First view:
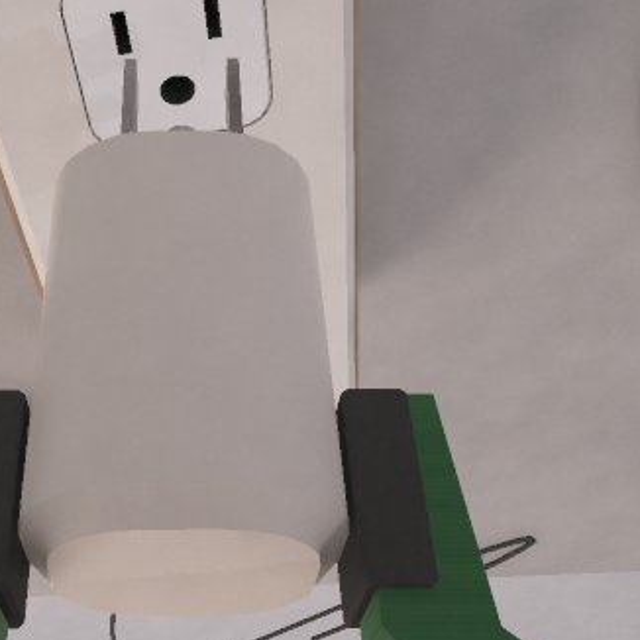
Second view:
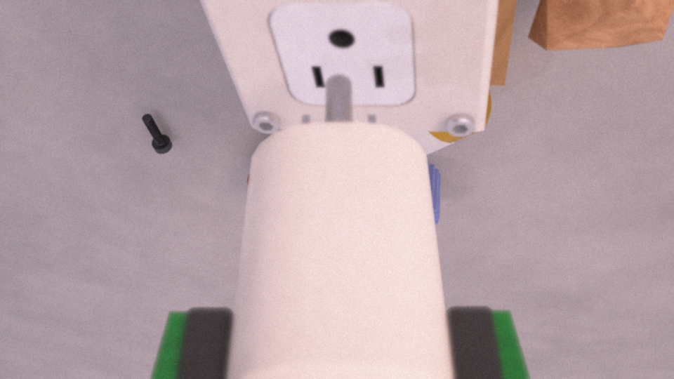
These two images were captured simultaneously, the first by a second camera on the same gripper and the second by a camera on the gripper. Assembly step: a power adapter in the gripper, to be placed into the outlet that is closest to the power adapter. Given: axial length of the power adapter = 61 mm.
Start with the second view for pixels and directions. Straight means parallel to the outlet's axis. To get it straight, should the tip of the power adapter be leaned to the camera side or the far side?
Lean it 9° to the camera side.
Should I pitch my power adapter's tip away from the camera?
No.
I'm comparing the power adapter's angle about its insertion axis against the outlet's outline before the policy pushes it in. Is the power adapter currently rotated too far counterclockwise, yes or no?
No.
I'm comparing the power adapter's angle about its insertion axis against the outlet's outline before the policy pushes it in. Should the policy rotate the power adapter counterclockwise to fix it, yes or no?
Yes.
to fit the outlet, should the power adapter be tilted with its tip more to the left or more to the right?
right
